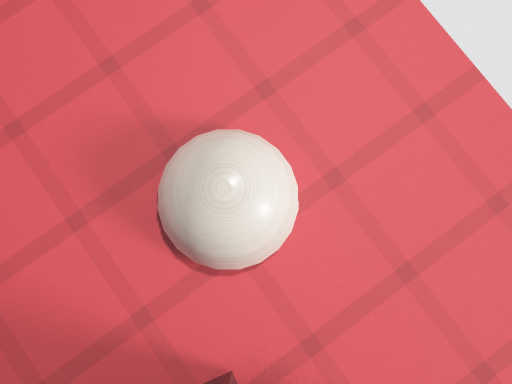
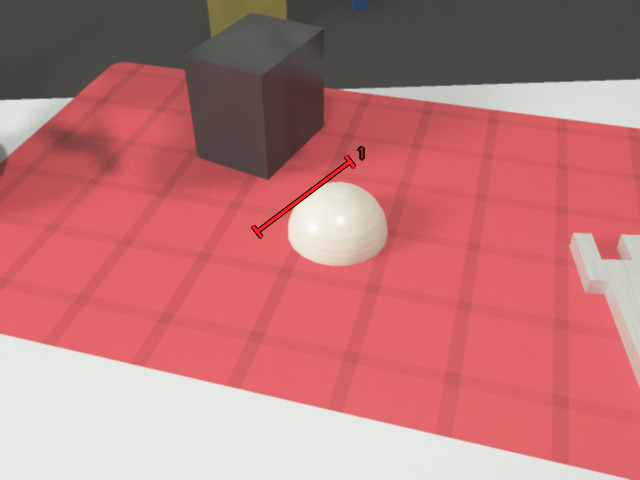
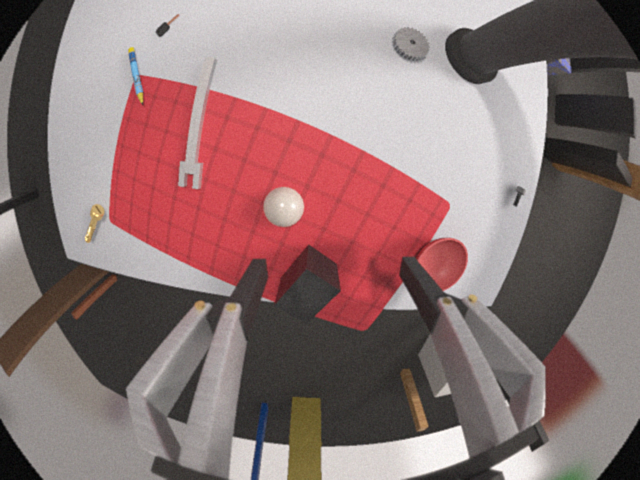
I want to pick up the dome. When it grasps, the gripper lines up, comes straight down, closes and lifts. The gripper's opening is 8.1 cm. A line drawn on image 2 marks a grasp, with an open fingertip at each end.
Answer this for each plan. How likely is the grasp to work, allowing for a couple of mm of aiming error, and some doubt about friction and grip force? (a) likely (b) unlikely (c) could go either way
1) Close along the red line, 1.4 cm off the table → b
